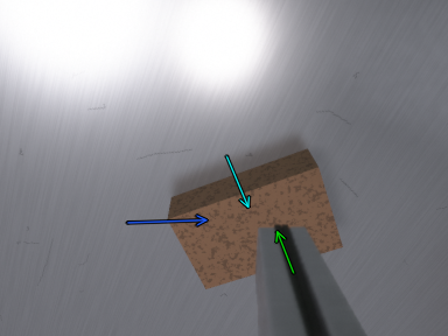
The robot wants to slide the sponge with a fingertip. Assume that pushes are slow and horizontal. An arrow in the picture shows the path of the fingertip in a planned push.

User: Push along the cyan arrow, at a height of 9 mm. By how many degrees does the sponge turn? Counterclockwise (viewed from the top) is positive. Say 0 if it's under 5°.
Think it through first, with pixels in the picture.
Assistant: The push goes from [226, 156] to [248, 207].
In the picture, it goes mostly down.
The center of mass is at [254, 221].
The push's line passes through the center of mass.
Pushing down, through the center of mass, slides it with almost no turn.
Answer: 0
